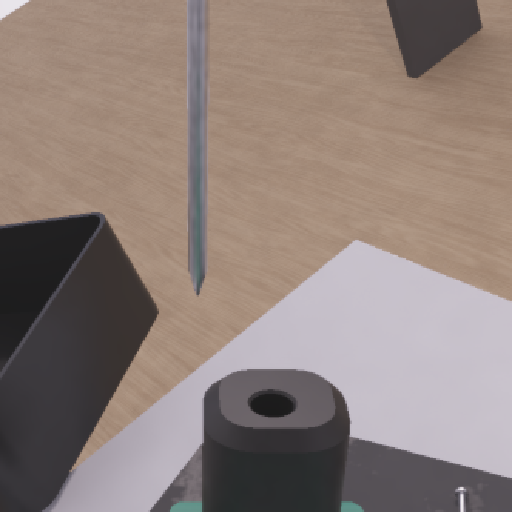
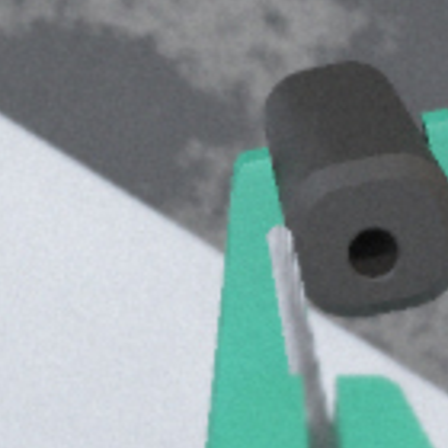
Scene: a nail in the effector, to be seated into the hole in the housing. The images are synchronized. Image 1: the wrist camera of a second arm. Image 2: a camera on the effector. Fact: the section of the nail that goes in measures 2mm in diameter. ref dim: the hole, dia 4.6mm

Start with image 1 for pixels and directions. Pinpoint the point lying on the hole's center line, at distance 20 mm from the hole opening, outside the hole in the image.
(282, 229)
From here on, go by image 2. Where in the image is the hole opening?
(374, 254)
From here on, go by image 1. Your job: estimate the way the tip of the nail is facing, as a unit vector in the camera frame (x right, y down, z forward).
[-0.01, 0.82, 0.57]
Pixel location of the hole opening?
(272, 403)
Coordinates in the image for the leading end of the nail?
(197, 295)
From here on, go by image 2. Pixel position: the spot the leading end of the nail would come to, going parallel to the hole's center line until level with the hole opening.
(272, 202)
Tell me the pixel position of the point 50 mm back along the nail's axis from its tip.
(318, 438)
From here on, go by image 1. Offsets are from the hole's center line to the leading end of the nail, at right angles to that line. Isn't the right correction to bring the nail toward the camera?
Yes
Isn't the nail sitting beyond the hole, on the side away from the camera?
Yes
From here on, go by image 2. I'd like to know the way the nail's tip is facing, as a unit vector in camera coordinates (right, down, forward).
[0.00, -0.24, 0.97]
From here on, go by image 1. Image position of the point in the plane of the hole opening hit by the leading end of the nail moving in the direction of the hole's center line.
(197, 368)
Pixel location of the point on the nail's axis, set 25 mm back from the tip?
(197, 54)
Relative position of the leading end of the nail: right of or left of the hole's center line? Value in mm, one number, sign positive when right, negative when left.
-8.3
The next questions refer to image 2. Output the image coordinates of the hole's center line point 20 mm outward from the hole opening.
(398, 320)
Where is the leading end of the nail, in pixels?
(277, 228)
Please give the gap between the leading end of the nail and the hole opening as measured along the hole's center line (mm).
9.3 mm
